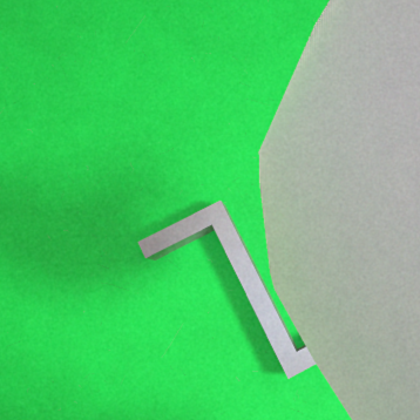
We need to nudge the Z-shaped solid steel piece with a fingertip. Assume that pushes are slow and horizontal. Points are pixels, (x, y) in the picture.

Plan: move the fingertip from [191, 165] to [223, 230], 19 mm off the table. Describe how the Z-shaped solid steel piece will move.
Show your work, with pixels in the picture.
In the picture, it goes mostly down.
The center of mass is at [255, 287].
The push's line passes through the center of mass.
Pushing down, through the center of mass, slides it with almost no turn.
Answer: It slides along with almost no turn.
